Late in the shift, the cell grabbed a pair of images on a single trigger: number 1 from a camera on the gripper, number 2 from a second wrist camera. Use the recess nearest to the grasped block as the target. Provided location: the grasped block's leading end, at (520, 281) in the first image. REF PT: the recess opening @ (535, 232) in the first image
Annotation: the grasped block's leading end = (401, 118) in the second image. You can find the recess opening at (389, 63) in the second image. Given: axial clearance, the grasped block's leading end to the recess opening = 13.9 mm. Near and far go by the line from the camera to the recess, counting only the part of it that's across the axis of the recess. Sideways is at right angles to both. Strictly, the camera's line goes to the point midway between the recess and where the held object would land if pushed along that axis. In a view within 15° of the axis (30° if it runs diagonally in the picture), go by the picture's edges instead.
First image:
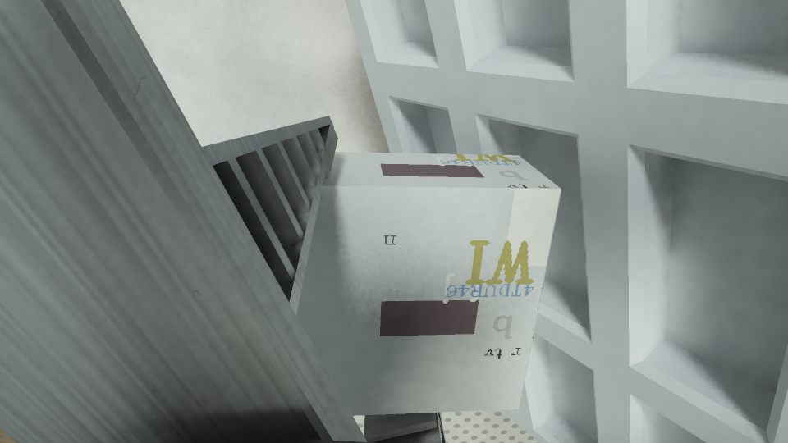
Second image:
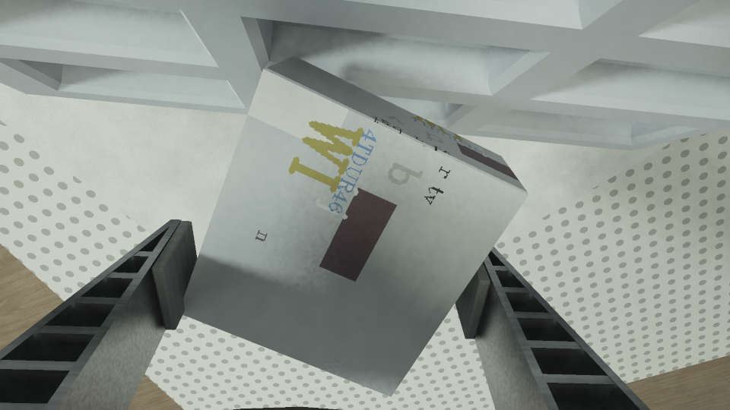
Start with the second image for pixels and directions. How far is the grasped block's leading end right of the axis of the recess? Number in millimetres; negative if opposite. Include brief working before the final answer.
Leading end at (401, 118), recess at (389, 63)
Gap along the axis ≈ 13.9 mm
Pushed straight in, it lands at (406, 50)
Its miss has a component of 16.1 px right
Scale that way ≈ 4.74 px/mm
Offset = 16.1 / 4.74 = 3.4 mm
Answer: 3.4

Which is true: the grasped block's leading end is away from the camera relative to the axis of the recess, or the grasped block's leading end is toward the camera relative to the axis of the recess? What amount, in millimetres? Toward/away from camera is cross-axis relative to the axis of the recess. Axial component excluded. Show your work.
The second image: leading end at (401, 118), recess at (389, 63)
The first image: leading end at (520, 281), recess at (535, 232)
Let g be the gap along the axis, d the offset away from the second image's camera, and s the offset to the right in the second image
s ≈ 3.4 mm
In the second image it looks 10.4 mm out along the axis: 0.94 g + 0.35 d - 0.01 s = 10.4
In the first image it looks 7.0 mm across the axis (down is positive): -0.59 d + 0.8 s = 7.0
Solving: g = 13.8 mm, d = -7.3 mm
Answer: toward, 7.3 mm

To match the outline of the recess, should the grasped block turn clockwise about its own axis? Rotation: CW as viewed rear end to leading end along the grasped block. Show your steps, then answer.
Across its leading end, its midline runs from (280, 60) to (514, 172)
Matched to the recess, that would run from (278, 60) to (512, 170)
So it's rolled about 3° counterclockwise
Answer: yes

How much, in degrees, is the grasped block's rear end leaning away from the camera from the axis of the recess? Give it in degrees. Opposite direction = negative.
26

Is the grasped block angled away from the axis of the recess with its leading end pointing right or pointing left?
right

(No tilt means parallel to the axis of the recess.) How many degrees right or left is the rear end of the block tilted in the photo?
22° left.
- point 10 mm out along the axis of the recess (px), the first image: (506, 253)
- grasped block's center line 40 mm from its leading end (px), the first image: (342, 283)
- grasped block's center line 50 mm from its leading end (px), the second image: (309, 300)
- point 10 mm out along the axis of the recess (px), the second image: (386, 108)
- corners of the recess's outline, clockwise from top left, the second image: (253, 22), (536, 55), (487, 92), (269, 69)
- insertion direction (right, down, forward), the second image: [0.07, -1.00, 0.04]
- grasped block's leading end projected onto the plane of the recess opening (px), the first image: (561, 251)

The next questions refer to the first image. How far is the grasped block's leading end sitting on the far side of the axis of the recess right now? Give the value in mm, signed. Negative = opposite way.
-3.5

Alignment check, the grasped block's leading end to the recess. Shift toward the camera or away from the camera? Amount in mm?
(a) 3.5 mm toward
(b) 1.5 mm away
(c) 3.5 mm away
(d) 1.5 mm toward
c
